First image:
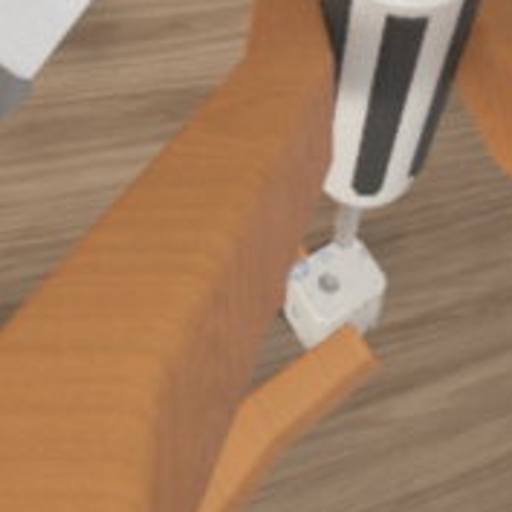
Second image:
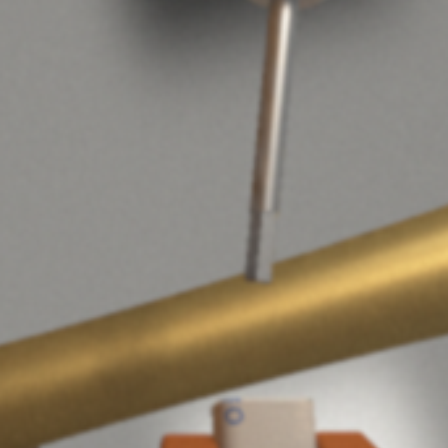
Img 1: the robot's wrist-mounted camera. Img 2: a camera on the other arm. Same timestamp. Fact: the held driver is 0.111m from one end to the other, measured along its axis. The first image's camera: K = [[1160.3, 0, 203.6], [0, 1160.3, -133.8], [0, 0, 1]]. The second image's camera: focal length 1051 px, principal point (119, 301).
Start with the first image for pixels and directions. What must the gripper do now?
Tilt the held driver's rear end 9° further from the camera, pivoting on its tip. Twist it 12° anticlockwise, as seen from its rear end. Move the held driver 1.2 mm to the left and 1.3 mm nearer to the camera. Then push it straight in.
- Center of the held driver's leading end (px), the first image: (343, 239)
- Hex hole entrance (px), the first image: (328, 283)
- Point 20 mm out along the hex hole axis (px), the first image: (337, 237)
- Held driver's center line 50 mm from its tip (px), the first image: (365, 139)
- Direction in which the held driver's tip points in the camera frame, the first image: [0.03, 0.56, 0.83]
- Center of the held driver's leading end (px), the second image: (257, 282)
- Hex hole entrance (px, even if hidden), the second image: (263, 399)
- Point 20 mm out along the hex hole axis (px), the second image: (259, 258)
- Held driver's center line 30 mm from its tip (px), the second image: (277, 75)
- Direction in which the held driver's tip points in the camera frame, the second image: [-0.10, 0.99, -0.04]
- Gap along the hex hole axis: 16.9 mm
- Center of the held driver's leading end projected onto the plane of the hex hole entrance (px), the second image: (261, 400)
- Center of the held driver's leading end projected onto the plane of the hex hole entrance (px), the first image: (336, 278)
